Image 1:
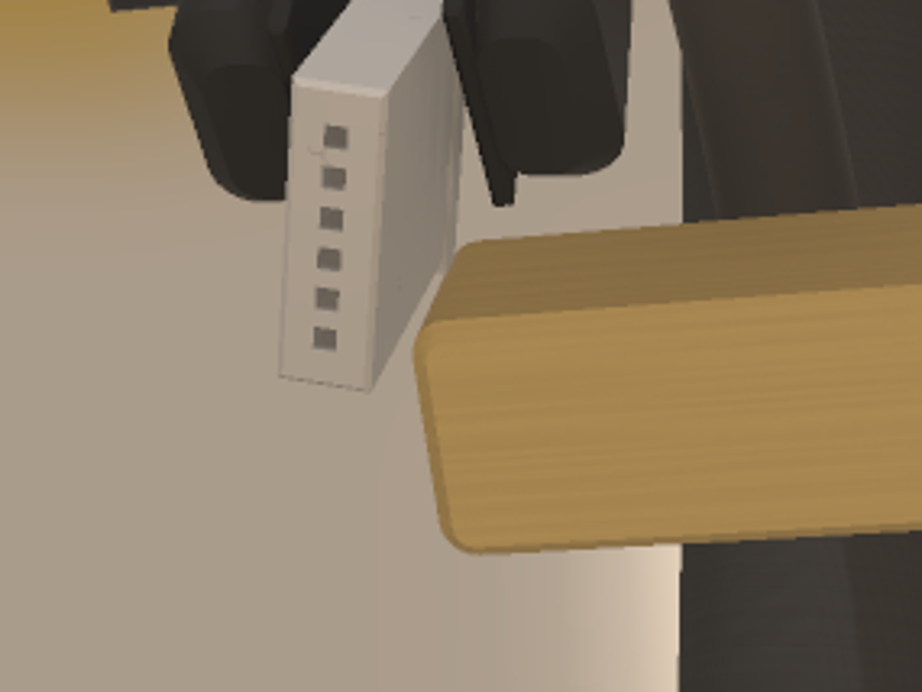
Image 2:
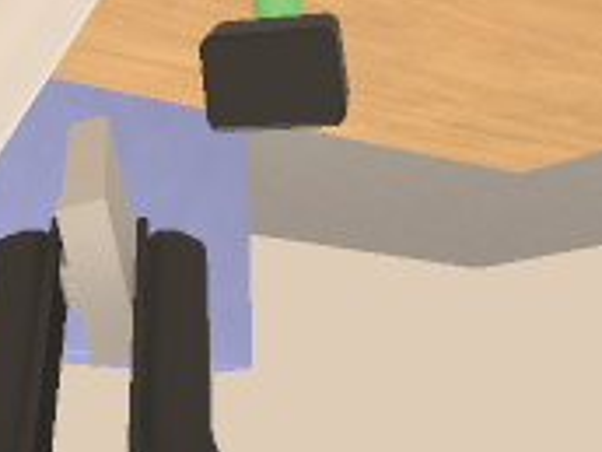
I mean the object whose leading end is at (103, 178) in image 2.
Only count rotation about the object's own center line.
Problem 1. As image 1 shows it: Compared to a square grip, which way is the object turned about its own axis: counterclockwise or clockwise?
clockwise
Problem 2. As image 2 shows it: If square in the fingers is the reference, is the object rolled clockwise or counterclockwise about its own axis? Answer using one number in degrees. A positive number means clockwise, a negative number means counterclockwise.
-13
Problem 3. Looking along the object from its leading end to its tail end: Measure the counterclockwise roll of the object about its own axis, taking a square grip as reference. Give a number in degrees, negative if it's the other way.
-13
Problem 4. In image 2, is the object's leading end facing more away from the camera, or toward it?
away
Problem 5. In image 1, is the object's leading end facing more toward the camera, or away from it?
toward
